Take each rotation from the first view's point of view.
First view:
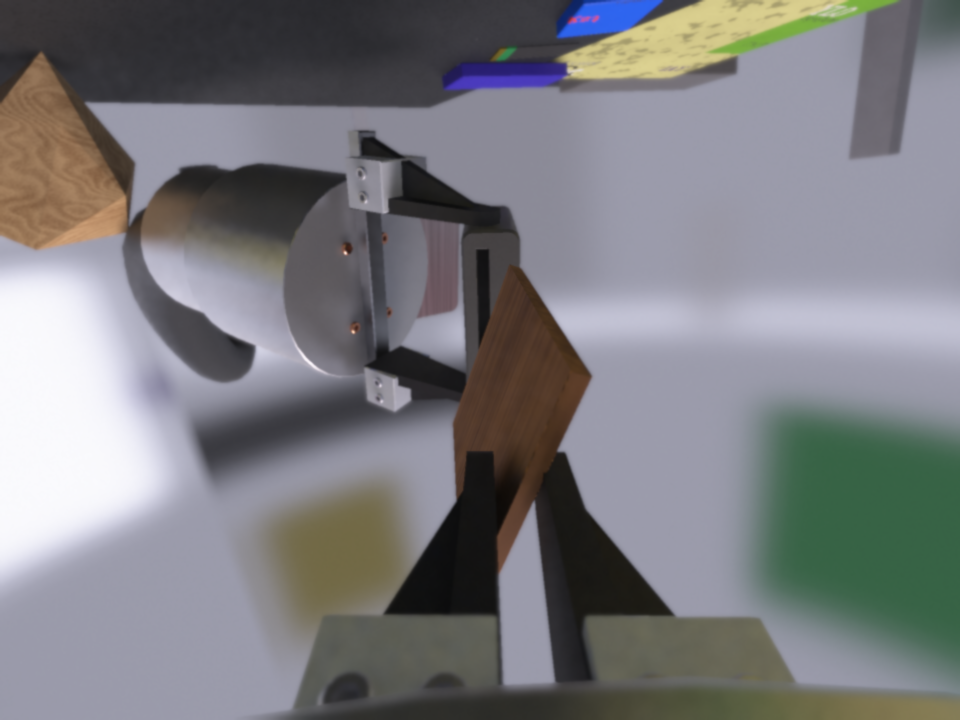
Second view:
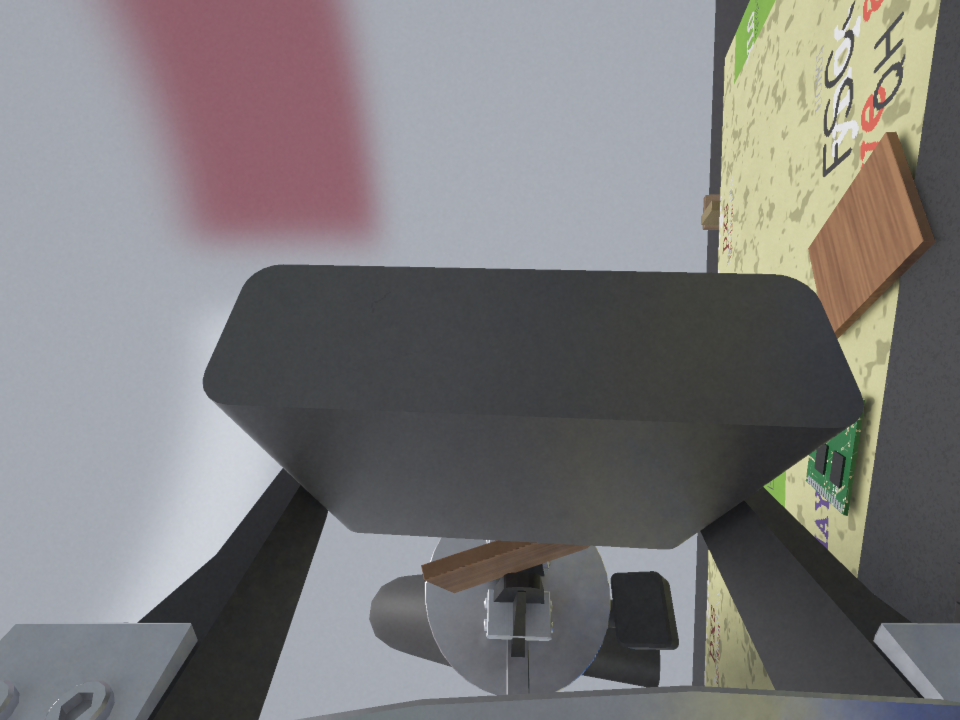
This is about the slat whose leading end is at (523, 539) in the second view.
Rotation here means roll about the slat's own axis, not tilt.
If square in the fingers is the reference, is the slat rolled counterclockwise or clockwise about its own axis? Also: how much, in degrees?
Clockwise, 19°
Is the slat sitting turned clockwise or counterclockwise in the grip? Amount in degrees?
Clockwise, 19°
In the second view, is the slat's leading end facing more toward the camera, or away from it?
Toward
